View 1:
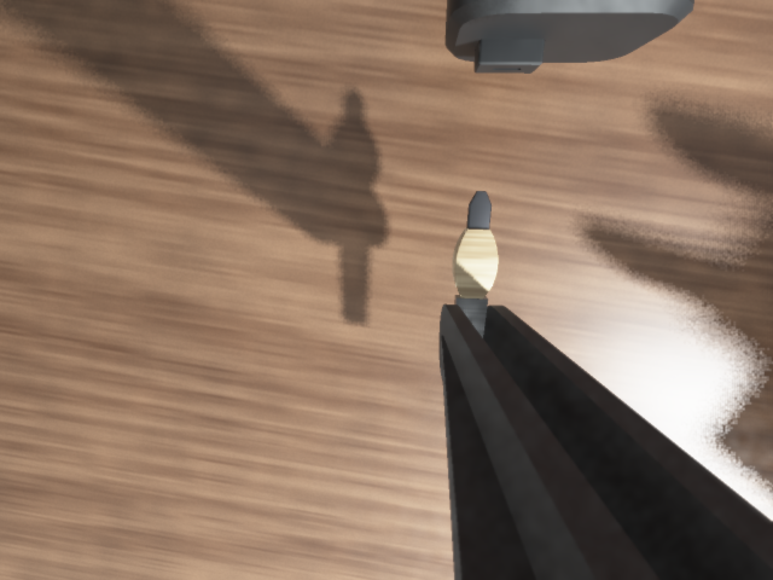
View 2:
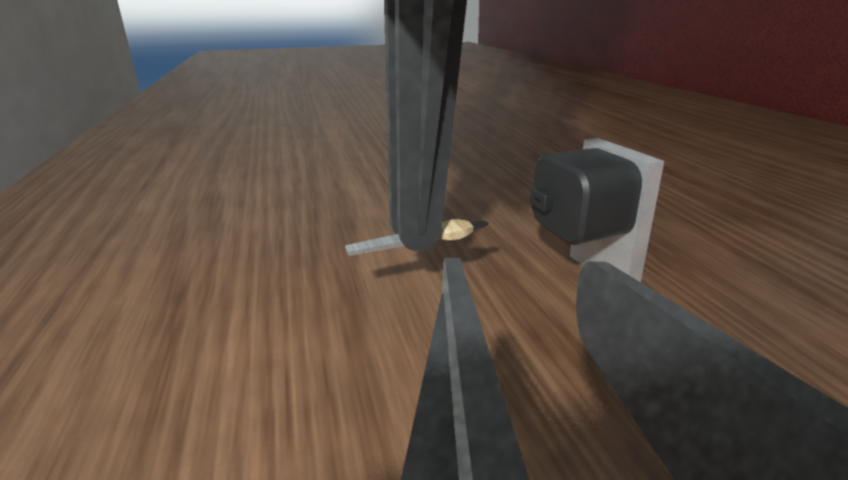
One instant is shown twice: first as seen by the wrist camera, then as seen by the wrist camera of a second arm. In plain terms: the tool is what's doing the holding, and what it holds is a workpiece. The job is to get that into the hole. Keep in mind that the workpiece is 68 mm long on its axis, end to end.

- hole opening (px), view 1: (506, 69)
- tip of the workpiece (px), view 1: (481, 191)
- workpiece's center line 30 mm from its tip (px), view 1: (470, 309)
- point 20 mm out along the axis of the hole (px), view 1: (498, 168)
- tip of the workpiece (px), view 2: (488, 222)
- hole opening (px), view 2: (537, 199)
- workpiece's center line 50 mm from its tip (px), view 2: (387, 242)
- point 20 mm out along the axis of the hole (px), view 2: (500, 206)
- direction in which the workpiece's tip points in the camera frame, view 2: [0.93, -0.19, 0.30]
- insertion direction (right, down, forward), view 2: [0.93, -0.17, 0.34]
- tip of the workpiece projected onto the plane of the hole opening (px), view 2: (533, 214)
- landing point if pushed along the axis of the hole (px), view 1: (489, 77)
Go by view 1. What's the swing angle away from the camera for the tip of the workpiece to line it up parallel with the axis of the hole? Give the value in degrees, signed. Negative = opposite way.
1
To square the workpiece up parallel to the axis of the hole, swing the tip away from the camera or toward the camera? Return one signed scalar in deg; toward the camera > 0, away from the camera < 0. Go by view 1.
-1
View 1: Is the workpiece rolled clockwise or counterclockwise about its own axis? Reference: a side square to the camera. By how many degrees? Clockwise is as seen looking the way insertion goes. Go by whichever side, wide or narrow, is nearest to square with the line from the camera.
clockwise, 12 degrees
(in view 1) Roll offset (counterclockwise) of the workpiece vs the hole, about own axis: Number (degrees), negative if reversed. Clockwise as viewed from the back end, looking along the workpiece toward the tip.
-4
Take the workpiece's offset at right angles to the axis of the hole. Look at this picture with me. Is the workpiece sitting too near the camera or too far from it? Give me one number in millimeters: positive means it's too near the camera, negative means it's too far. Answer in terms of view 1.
-8.0 mm
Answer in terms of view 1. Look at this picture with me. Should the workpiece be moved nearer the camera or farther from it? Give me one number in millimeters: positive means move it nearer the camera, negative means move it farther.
+8.0 mm
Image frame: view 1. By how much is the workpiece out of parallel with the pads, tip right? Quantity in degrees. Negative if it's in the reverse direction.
1
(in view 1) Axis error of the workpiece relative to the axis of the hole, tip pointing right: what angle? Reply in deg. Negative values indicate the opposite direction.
2
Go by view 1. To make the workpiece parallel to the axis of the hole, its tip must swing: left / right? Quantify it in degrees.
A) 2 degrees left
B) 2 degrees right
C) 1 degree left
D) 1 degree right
A
